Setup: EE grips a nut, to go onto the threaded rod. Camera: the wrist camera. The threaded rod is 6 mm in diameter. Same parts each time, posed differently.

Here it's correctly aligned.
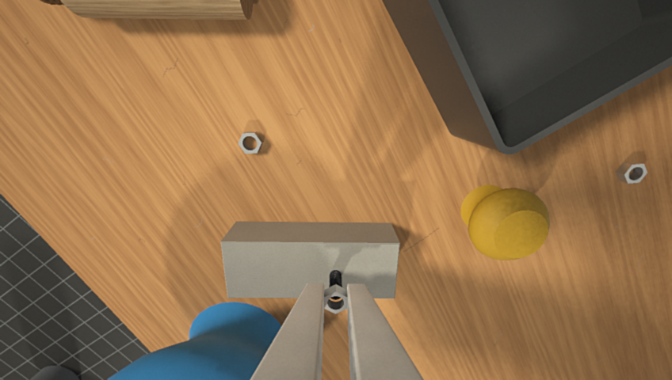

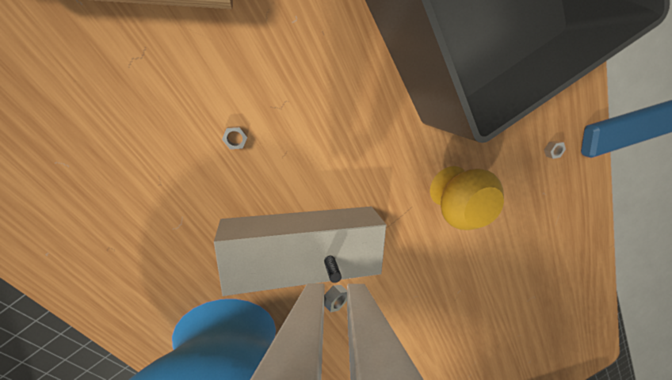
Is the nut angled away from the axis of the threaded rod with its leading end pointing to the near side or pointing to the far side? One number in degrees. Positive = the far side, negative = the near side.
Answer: -16.6
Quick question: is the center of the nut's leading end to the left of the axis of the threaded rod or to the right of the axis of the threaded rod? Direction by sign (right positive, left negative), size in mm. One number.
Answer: -3.9
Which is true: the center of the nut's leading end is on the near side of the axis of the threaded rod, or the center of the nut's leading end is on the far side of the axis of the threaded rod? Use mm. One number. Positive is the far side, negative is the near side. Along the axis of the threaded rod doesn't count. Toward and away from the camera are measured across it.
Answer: -1.0
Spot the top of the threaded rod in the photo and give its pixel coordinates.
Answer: (335, 278)
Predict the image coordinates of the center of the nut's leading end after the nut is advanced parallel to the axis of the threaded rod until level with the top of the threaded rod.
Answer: (327, 279)
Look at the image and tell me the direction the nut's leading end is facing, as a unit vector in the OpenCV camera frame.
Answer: [-0.66, -0.42, 0.63]

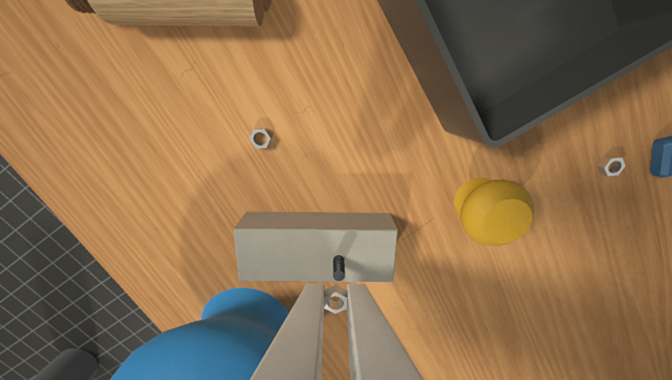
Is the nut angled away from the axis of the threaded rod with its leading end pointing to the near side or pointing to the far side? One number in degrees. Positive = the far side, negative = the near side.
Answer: -1.1
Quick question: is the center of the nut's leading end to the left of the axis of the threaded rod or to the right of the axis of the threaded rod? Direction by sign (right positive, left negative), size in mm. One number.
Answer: -1.6
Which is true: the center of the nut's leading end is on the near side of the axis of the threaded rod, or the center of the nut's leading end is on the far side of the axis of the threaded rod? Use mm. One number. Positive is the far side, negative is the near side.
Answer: 0.2
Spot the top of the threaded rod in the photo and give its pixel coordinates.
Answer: (339, 276)
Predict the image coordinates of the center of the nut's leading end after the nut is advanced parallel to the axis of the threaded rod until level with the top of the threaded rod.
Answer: (335, 276)
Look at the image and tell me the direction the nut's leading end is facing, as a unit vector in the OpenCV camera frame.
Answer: [0.03, -0.33, 0.94]

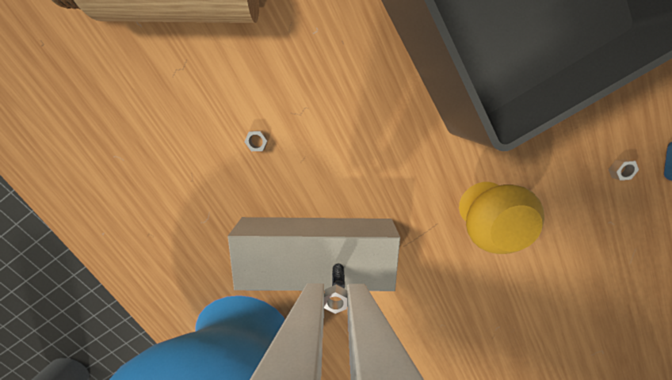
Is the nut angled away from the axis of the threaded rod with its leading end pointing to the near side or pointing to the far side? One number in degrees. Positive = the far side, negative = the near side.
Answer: -2.8
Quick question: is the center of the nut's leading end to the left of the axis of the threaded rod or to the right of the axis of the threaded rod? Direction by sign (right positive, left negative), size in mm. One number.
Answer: -1.2
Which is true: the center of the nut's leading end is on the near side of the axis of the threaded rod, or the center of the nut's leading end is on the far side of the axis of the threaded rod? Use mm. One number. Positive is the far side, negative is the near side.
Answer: 0.0
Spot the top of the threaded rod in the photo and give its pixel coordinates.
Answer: (338, 286)
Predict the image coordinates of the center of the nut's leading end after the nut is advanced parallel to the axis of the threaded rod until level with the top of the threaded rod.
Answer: (335, 286)
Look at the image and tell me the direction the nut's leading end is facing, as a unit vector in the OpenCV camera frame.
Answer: [0.05, -0.36, 0.93]

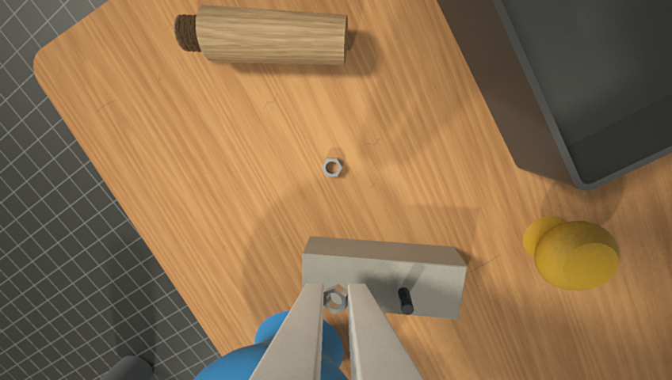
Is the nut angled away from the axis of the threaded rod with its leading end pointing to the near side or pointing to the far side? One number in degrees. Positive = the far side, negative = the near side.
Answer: 12.2
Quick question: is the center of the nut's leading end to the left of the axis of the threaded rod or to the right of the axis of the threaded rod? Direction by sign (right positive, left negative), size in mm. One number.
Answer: -30.4
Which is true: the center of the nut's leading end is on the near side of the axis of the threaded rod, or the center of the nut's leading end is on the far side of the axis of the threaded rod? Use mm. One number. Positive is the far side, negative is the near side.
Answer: -15.8
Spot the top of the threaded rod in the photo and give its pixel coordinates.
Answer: (407, 310)
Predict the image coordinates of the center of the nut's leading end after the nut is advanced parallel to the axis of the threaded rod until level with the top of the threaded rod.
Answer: (340, 281)
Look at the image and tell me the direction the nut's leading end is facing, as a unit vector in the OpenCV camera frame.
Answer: [0.35, -0.05, 0.94]

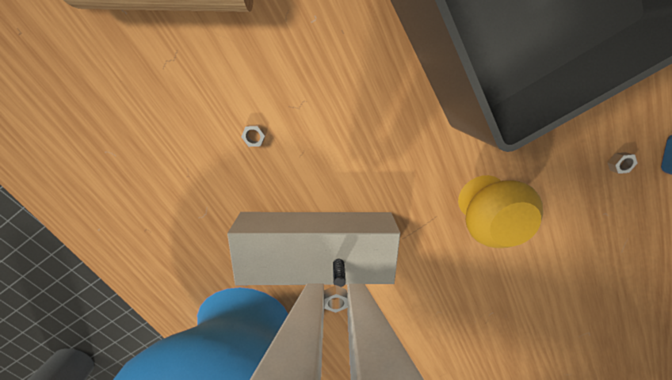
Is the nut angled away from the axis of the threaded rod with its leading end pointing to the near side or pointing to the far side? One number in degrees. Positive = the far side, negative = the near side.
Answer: -5.7
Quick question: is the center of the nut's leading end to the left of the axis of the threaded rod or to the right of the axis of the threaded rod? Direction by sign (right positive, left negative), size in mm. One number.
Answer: -2.1
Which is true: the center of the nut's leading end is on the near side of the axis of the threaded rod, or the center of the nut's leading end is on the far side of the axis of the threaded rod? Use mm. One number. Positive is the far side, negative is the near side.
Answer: -0.2
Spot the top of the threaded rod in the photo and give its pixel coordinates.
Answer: (339, 282)
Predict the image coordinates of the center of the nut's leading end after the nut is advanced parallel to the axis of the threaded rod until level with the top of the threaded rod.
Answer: (334, 282)
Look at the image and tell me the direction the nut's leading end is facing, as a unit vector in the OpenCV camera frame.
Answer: [-0.05, -0.47, 0.88]

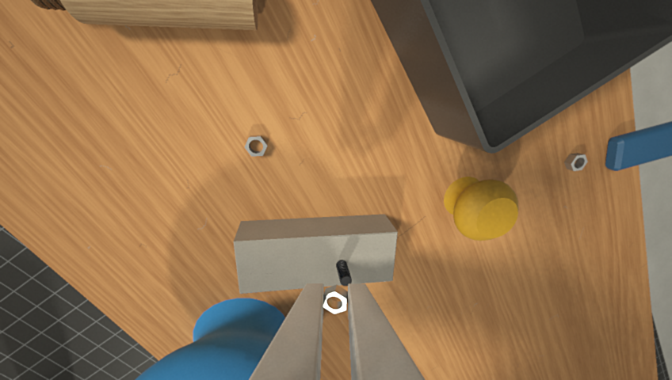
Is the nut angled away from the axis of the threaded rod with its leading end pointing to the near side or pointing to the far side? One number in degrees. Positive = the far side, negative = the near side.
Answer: 5.0
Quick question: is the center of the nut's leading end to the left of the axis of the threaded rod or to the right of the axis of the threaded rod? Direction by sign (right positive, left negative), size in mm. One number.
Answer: -5.6
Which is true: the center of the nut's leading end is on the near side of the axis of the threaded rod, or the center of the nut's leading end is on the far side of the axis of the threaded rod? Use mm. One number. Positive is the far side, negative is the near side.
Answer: -5.3
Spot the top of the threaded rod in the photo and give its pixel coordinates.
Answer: (346, 281)
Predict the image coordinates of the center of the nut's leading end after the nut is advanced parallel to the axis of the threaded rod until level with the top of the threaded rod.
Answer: (332, 275)
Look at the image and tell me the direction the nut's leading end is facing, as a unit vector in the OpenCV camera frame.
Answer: [0.18, -0.32, 0.93]

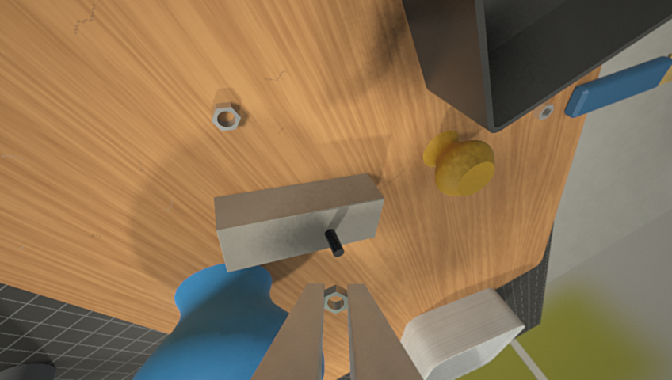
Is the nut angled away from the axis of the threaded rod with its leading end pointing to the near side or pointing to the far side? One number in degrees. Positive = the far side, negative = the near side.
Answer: 27.8
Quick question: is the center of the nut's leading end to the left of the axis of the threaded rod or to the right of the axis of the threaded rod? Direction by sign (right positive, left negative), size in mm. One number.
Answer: -8.8
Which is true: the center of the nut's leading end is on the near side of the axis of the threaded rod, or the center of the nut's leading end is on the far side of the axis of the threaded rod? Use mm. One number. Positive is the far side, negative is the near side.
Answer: -3.4
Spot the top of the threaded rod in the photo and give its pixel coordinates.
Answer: (339, 253)
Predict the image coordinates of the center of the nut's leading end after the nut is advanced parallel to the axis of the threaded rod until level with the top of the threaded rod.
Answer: (320, 257)
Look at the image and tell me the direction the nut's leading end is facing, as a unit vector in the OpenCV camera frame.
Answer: [-0.01, -0.31, 0.95]
